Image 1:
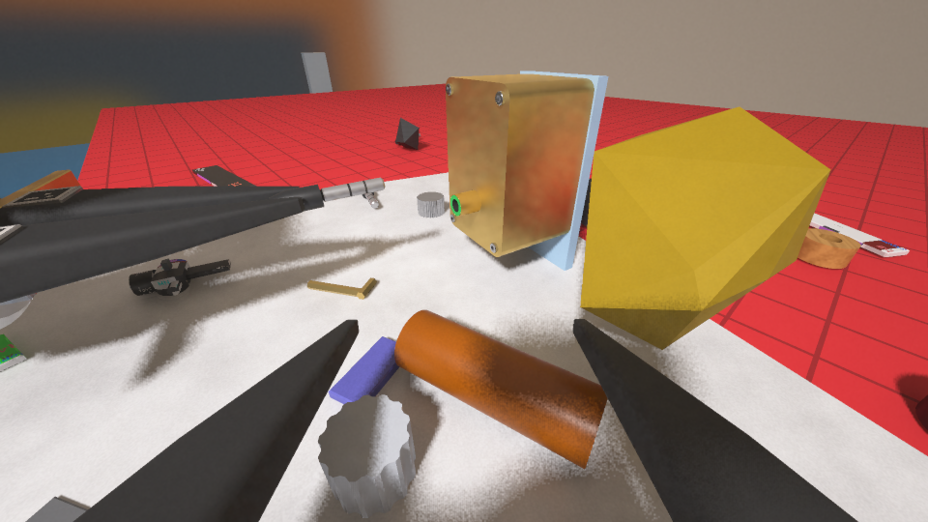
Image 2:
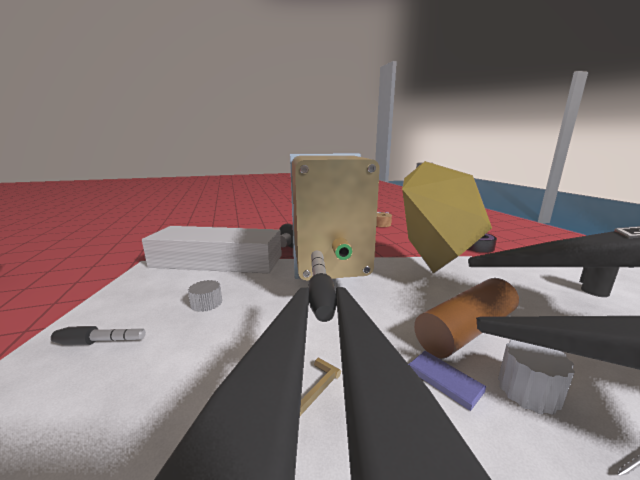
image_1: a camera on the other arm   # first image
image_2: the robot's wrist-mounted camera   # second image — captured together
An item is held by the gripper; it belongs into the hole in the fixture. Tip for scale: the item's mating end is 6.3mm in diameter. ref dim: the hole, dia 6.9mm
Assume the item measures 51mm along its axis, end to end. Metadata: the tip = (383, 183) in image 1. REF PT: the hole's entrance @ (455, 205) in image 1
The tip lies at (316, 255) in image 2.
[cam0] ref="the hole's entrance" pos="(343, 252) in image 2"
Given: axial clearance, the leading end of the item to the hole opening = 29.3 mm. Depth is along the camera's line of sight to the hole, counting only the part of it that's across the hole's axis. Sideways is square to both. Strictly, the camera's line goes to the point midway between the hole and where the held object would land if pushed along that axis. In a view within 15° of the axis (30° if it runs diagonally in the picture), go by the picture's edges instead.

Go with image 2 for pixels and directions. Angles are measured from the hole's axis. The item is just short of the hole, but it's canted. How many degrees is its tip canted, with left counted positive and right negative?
-4.4°
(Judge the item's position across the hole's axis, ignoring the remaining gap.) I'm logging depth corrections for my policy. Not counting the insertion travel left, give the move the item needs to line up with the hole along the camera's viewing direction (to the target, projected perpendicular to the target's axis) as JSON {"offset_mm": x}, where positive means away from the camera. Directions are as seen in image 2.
{"offset_mm": 19}
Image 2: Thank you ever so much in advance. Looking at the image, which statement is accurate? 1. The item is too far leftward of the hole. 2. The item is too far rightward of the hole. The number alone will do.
1
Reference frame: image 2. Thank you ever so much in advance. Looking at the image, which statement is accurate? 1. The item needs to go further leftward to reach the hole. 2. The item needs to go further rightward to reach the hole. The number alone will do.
2
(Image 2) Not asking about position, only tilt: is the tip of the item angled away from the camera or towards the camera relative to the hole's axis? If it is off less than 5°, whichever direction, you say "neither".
neither
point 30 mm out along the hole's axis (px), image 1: (400, 218)
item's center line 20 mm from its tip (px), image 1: (342, 191)
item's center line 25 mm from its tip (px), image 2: (320, 278)
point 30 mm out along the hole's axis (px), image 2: (355, 272)
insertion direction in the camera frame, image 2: [-0.16, -0.31, 0.94]
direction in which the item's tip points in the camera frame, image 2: [-0.09, -0.35, 0.93]
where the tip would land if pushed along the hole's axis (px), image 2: (310, 237)
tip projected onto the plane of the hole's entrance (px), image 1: (435, 173)
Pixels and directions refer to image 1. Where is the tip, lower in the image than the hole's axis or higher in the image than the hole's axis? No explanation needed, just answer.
higher
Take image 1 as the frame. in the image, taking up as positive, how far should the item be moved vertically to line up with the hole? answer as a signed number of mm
-18 mm
